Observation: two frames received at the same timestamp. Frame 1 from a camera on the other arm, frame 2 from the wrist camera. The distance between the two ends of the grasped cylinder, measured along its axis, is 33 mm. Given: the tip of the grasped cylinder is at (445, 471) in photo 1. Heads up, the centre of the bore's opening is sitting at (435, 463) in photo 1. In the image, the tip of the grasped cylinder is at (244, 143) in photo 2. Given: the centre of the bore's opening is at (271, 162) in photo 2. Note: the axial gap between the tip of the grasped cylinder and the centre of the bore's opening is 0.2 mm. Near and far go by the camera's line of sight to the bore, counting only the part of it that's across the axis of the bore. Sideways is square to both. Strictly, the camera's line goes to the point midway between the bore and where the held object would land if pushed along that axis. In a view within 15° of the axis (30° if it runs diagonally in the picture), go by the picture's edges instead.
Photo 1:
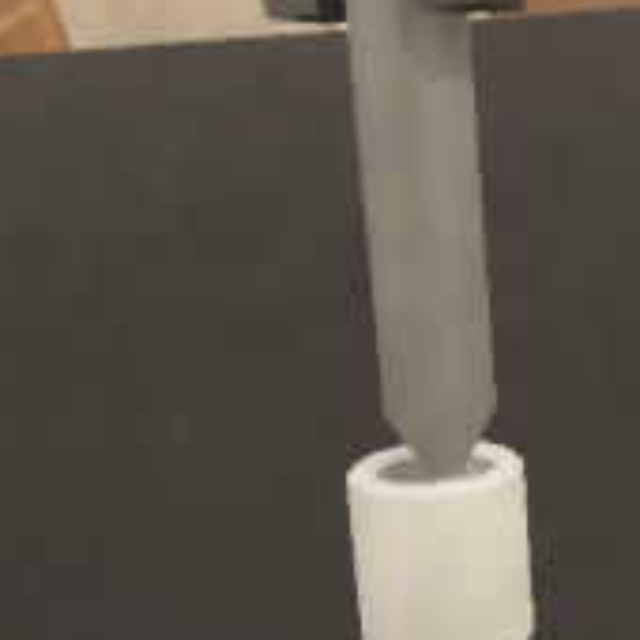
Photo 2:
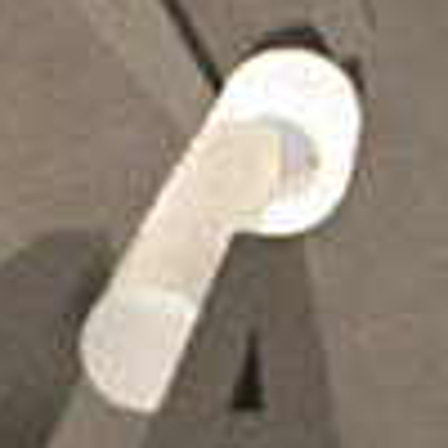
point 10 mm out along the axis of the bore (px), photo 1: (422, 306)
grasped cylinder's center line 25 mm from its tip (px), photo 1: (410, 43)
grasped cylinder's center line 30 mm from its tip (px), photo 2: (161, 318)
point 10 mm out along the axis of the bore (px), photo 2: (252, 211)
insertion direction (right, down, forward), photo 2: [0.00, -0.18, 0.98]
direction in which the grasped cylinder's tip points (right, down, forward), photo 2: [0.00, -0.17, 0.98]
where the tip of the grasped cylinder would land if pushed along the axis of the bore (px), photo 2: (244, 142)
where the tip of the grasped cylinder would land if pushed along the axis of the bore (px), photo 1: (445, 473)
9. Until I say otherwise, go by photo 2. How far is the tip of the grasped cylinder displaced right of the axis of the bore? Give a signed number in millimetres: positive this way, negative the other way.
-2.4
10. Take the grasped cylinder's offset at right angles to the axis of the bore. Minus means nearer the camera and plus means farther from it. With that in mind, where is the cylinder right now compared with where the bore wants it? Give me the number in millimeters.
-0.6 mm
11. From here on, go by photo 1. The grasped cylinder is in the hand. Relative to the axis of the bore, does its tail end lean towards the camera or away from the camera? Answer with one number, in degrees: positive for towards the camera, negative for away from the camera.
0.1
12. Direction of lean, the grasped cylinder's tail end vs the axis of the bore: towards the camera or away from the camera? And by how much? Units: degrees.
towards, 0.1°
